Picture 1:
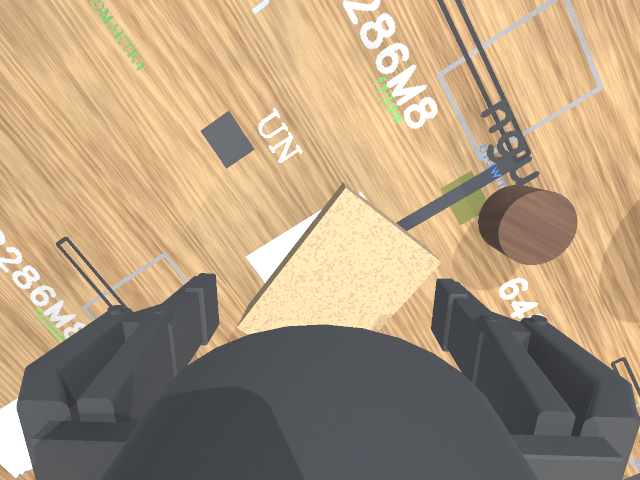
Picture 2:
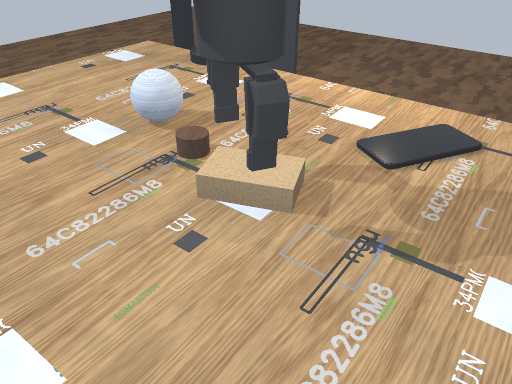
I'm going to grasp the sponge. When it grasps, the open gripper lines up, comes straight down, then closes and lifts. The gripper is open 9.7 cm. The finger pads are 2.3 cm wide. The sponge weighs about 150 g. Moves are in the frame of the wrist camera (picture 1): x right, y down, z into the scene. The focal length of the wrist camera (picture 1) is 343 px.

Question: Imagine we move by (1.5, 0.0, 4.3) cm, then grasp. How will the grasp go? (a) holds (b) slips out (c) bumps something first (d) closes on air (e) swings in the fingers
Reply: c

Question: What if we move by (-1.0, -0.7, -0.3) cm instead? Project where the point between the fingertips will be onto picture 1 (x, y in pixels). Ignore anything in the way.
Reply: (302, 287)

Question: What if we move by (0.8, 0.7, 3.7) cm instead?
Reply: (338, 303)

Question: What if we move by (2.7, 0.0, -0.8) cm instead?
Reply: (389, 305)
